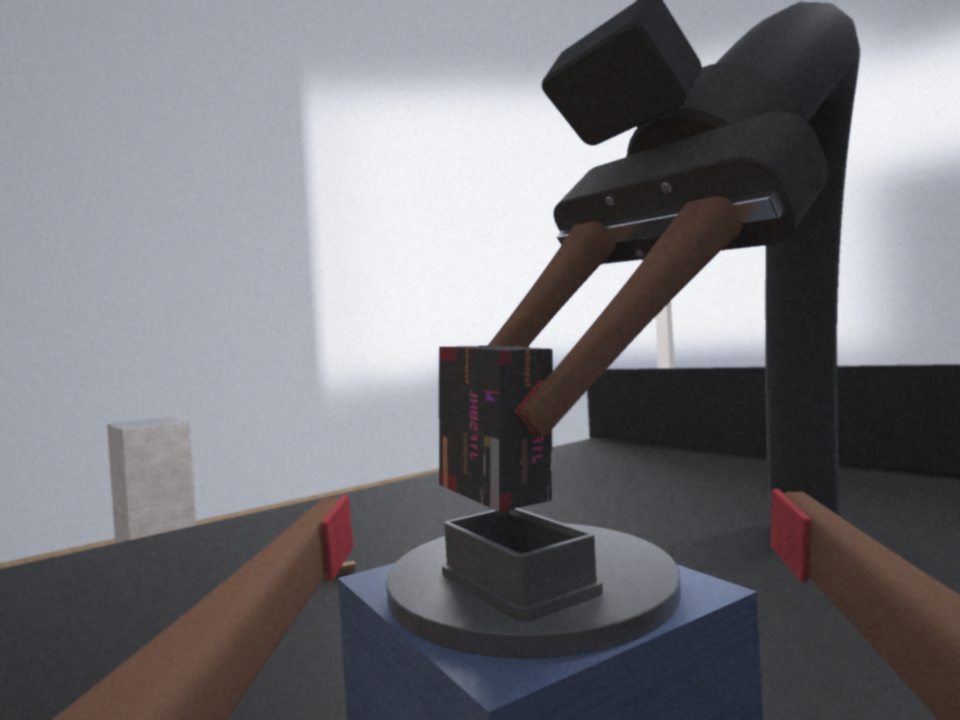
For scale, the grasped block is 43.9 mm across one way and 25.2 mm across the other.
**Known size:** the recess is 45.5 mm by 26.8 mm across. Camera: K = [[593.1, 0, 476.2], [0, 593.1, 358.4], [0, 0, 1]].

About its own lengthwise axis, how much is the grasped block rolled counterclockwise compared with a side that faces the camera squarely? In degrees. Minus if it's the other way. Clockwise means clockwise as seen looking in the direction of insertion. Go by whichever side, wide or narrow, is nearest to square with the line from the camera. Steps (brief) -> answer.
Across its lower end, its midline runs from (466, 497) to (517, 488)
Square to the camera, that would run from (461, 492) to (523, 493)
So it's rolled about 35° counterclockwise
Answer: 35
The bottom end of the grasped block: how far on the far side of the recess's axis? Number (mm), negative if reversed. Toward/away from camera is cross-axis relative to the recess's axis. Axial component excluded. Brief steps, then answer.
Lower end at (492, 492), recess at (515, 527)
Gap along the axis ≈ 10.6 mm
Pushed straight in, it lands at (494, 518)
Its miss has a component of 9.9 px away from the camera
Scale that way ≈ 0.75 px/mm
Offset = 9.9 / 0.75 = 13.2 mm
Answer: 13.2
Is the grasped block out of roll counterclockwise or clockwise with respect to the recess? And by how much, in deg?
counterclockwise, 1°
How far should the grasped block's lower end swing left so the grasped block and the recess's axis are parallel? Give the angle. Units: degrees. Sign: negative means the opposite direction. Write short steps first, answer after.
Lower end at (492, 492)
50 mm back along its center line: (493, 370)
If it were straight, that would be at (485, 370)
The difference has a component of 7.3 px right
At about 2.48 px/mm, that's 7.3 / 2.48 = 2.9 mm
Its top leans asin(2.9 / 50) = 3° that way, so its lower end points left
Answer: -3
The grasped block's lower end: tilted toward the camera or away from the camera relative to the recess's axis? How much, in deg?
away, 2°
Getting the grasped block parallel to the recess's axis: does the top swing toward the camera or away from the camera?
away
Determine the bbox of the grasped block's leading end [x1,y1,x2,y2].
[438, 476, 551, 512]
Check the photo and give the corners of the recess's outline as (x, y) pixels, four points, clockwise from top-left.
(455, 522), (509, 509), (581, 534), (522, 551)
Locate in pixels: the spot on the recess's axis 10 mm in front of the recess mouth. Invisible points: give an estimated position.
(513, 501)
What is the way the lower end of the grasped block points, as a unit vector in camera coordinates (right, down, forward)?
[0.00, 1.00, 0.06]
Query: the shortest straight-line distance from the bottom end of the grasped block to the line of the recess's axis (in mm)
15.5 mm
